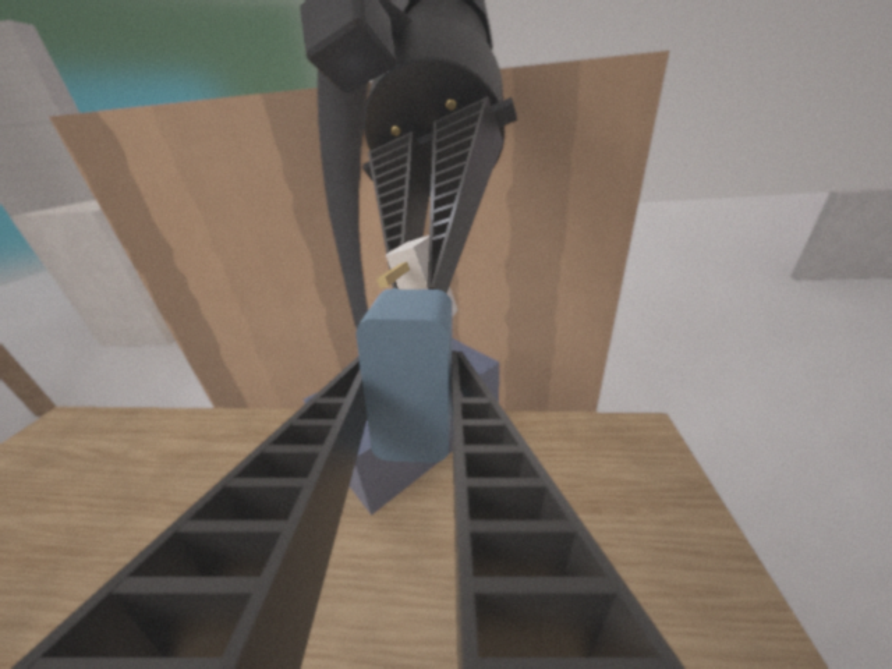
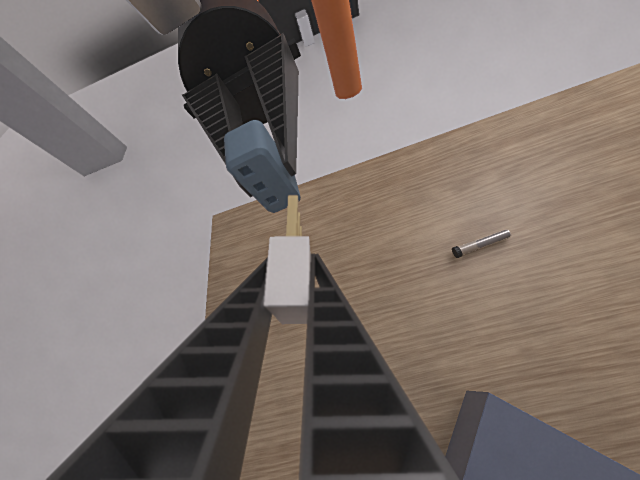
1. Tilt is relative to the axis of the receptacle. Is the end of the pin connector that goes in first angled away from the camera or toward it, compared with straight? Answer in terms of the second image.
toward
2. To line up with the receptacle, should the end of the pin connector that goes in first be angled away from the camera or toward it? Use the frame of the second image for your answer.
away
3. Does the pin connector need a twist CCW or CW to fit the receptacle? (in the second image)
It needs a 19° twist CCW.
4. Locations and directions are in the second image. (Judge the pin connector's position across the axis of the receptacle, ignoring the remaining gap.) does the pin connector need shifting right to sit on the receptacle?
no
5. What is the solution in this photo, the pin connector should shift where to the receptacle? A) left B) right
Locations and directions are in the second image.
A
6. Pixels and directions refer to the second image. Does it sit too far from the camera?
No.
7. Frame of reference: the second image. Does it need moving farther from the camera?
Yes.
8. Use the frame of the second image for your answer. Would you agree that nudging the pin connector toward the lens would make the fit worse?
Yes
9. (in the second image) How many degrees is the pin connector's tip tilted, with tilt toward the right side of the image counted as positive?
13°
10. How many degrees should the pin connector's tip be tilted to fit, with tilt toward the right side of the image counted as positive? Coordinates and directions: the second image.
-13°
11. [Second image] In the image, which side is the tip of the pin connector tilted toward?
Right
